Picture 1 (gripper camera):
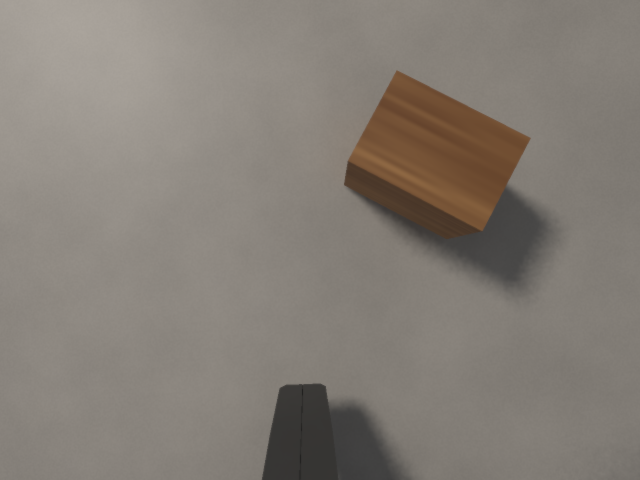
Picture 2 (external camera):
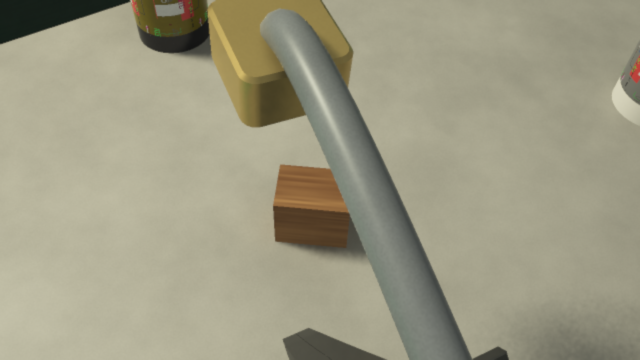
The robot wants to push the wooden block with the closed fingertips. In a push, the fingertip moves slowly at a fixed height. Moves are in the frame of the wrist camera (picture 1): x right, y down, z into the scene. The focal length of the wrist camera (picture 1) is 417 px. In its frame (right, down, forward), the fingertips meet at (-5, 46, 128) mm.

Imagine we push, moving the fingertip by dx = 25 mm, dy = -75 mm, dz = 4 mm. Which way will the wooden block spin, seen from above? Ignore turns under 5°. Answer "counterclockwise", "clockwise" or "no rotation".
clockwise

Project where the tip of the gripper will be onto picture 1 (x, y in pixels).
(384, 147)
